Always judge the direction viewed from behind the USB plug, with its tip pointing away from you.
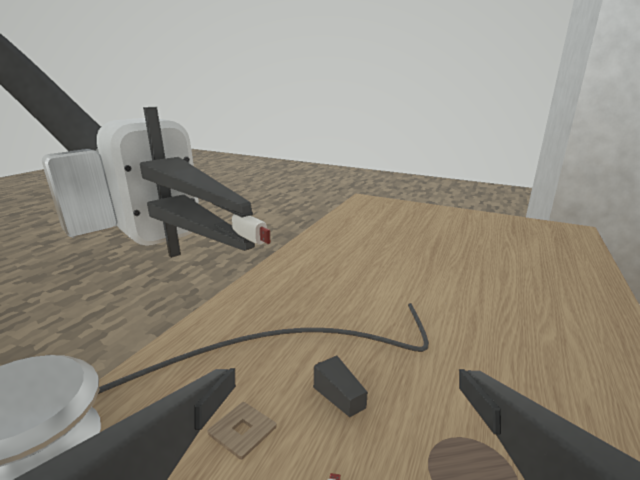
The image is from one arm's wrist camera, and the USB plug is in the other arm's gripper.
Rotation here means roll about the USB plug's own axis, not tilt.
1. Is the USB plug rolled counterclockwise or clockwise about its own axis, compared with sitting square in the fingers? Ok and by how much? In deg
Counterclockwise, 2°
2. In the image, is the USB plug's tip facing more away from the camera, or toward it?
Toward
